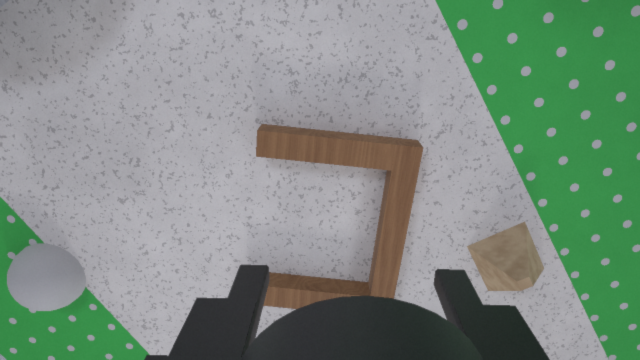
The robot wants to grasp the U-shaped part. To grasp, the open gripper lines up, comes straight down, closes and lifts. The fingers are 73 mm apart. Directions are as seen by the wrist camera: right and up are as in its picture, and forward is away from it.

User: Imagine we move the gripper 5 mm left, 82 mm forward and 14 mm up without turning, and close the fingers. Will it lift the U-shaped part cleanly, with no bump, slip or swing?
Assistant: No.

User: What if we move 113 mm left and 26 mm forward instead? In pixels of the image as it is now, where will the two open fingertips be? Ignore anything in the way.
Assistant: (54, 260) and (196, 264)

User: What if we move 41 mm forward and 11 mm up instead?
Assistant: (278, 236) and (412, 238)

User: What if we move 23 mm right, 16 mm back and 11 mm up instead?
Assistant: (320, 253) and (500, 257)

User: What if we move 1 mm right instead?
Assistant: (271, 272) and (435, 275)

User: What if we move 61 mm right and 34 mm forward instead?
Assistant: (392, 257) and (532, 261)

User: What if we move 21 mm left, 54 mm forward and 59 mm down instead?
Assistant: (244, 352) and (371, 356)

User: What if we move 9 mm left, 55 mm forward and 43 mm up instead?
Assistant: (265, 176) and (391, 178)

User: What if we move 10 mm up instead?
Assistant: (269, 250) and (433, 253)
